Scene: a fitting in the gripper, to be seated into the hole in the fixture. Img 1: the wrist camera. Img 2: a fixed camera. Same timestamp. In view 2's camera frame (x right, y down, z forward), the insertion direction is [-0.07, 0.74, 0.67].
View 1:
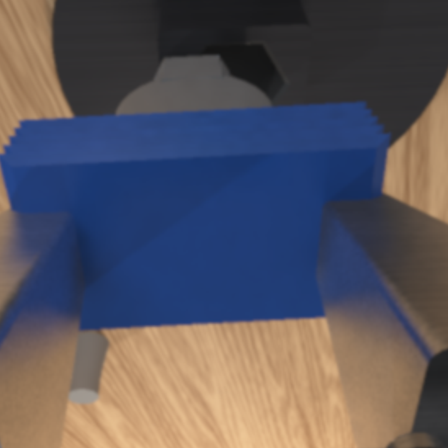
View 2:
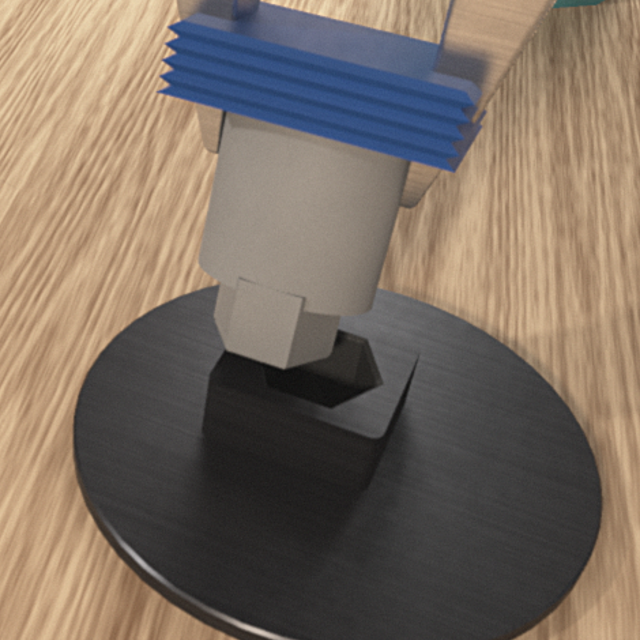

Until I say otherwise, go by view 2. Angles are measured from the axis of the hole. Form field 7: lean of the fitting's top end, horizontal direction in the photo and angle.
Right, 2°
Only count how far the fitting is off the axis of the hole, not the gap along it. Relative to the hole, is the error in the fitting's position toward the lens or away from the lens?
Away from the lens
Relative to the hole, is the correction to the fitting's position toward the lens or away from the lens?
Toward the lens
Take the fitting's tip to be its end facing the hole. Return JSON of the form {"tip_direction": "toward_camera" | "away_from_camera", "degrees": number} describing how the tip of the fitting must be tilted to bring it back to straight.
{"tip_direction": "away_from_camera", "degrees": 13}
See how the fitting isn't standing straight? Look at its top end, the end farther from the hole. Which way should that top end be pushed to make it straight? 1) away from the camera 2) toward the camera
2
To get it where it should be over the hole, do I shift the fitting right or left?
right
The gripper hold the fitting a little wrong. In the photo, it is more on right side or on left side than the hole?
Left side
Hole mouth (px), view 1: (234, 86)
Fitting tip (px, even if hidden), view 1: (193, 98)
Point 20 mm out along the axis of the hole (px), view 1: (241, 133)
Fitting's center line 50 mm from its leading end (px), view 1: (197, 197)
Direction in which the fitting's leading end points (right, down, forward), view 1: [-0.03, -0.49, 0.87]
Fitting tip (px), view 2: (270, 339)
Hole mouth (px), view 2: (317, 361)
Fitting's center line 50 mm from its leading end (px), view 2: (322, 117)
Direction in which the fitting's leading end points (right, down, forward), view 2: [-0.15, 0.86, 0.49]
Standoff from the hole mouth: 0.28 cm
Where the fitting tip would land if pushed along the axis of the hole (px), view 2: (268, 349)
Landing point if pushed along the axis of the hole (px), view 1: (193, 92)
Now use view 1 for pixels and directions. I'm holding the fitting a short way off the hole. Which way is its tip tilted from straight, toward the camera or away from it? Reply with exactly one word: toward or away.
away
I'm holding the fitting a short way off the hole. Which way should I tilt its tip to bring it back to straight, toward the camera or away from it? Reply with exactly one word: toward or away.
toward
